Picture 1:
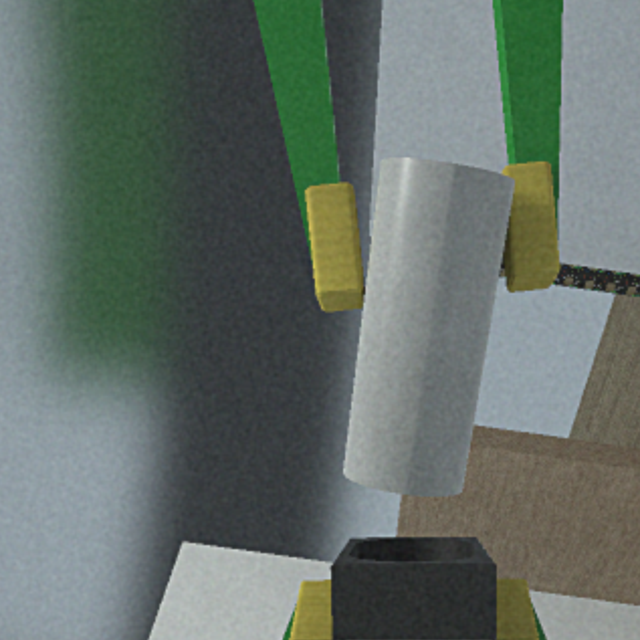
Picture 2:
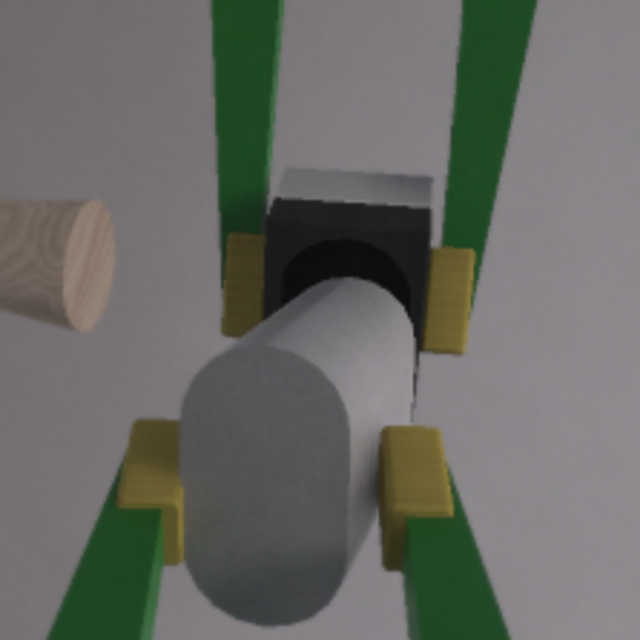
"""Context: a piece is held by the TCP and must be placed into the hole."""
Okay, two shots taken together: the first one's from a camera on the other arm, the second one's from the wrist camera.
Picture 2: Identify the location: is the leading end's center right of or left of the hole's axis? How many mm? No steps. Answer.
2.1 mm right

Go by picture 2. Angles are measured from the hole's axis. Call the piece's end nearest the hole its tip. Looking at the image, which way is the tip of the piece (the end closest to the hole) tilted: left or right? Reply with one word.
right

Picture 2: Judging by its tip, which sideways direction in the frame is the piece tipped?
Right

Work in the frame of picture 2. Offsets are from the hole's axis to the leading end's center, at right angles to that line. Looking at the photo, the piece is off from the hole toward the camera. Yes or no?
No

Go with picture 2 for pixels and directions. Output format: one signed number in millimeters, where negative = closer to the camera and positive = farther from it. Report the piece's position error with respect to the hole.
1.2

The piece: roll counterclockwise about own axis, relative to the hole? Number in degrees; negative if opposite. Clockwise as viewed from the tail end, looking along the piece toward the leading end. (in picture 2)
3

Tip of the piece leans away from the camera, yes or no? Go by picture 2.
Yes
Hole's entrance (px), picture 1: (413,548)
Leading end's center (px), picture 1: (401,470)
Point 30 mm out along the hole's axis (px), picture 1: (412,376)
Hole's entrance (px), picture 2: (340,345)
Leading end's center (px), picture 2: (346,390)
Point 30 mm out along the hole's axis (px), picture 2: (325,430)
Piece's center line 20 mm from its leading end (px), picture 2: (316,426)
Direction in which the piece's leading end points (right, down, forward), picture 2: [0.27, -0.30, 0.92]
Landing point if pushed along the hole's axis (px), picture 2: (351,354)
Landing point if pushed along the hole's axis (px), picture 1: (402,547)

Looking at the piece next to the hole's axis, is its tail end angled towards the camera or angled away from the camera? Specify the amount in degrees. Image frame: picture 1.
11° towards
